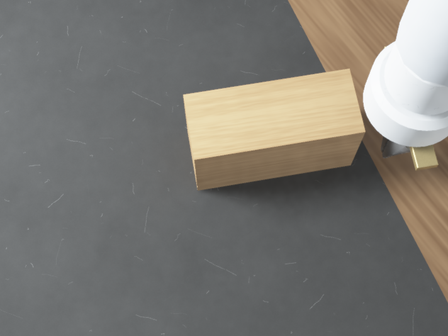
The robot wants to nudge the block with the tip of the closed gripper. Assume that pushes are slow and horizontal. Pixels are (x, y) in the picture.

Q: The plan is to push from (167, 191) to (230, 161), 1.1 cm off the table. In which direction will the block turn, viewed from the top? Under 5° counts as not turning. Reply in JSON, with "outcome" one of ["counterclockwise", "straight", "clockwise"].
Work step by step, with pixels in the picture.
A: In the picture, it goes mostly right.
The center of mass is at (271, 131). Projected to the push's height, it's at (269, 143).
The push's line passes through the center of mass.
Pushing right, through the center of mass, slides it with almost no turn.
Answer: {"outcome": "straight"}
